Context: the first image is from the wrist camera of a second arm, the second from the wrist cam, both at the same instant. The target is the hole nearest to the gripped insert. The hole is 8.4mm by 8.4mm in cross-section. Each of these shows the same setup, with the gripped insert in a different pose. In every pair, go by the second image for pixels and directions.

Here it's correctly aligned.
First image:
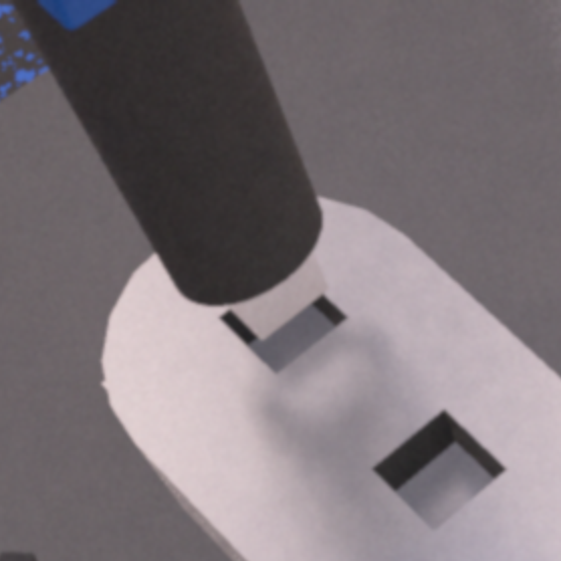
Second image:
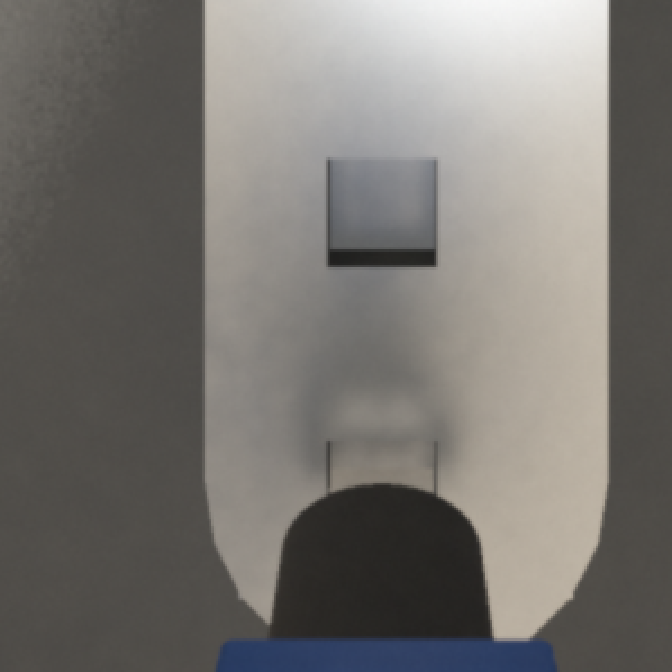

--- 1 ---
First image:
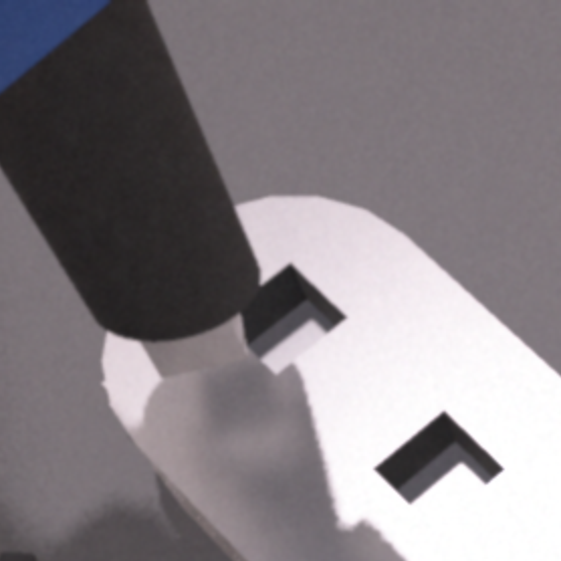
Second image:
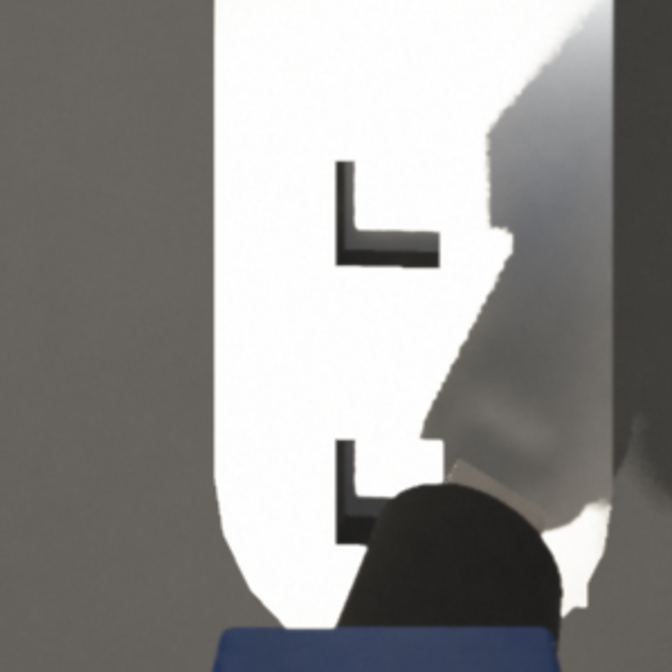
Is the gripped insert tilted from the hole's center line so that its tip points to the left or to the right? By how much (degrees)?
2 degrees right
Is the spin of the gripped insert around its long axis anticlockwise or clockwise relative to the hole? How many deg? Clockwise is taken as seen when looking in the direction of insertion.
29 degrees clockwise

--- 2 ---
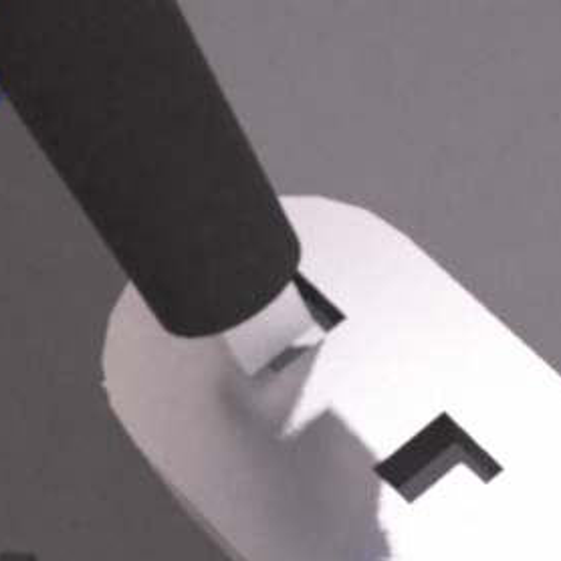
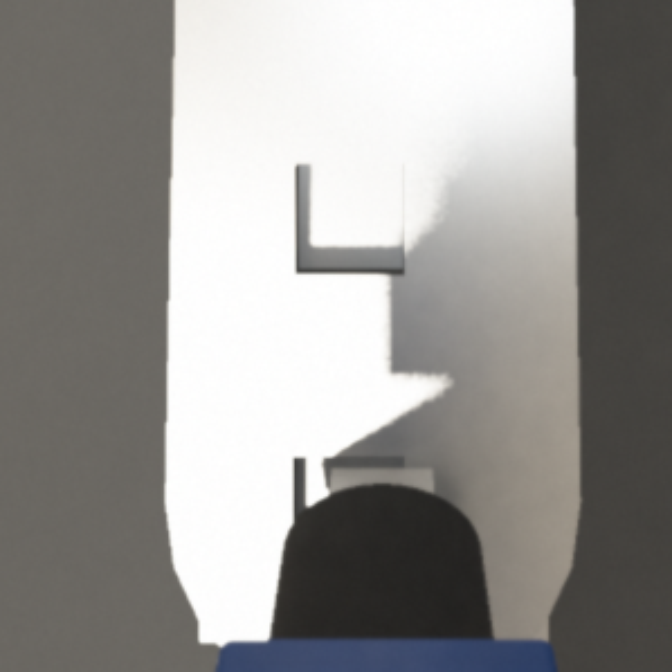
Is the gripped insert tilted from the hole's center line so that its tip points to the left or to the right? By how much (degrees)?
0 degrees
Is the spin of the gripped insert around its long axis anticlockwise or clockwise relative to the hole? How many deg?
0 degrees
